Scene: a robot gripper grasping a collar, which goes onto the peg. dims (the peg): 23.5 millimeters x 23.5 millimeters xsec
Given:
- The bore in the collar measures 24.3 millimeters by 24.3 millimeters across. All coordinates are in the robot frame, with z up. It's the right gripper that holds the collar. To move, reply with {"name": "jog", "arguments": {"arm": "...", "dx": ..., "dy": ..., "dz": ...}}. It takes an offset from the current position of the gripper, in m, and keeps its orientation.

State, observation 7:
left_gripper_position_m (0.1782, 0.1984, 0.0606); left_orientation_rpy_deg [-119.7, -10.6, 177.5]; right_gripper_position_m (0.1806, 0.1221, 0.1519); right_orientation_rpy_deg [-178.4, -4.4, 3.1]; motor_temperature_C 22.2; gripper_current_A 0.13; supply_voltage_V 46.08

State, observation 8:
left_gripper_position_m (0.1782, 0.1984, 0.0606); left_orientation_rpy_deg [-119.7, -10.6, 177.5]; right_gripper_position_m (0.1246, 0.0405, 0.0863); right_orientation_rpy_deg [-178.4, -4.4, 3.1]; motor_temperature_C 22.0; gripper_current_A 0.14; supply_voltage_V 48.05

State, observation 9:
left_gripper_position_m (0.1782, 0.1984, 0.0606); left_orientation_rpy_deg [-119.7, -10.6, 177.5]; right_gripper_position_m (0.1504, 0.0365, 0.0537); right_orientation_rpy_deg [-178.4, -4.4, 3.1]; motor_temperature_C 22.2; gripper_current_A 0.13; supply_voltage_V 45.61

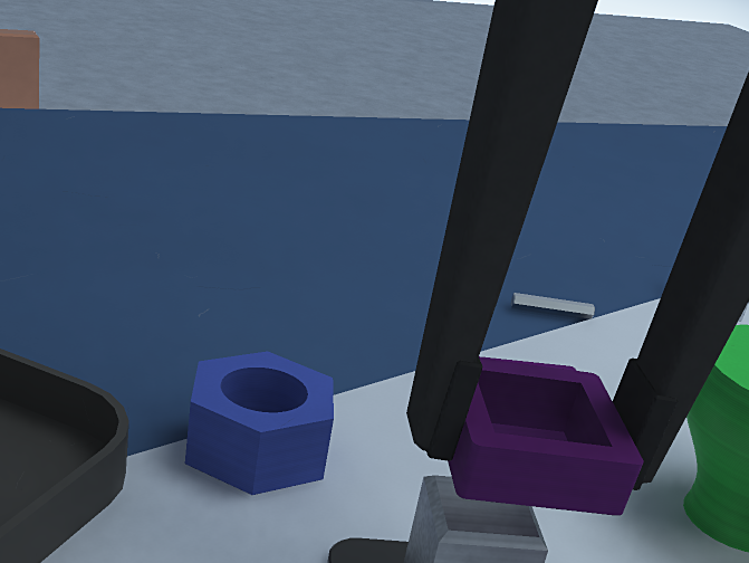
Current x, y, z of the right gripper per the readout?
(0.1504, 0.0365, 0.0537)
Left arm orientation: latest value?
[-119.7, -10.6, 177.5]
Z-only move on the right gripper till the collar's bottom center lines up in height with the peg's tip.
{"name": "jog", "arguments": {"arm": "right", "dx": 0.0000, "dy": 0.0000, "dz": -0.0127}}
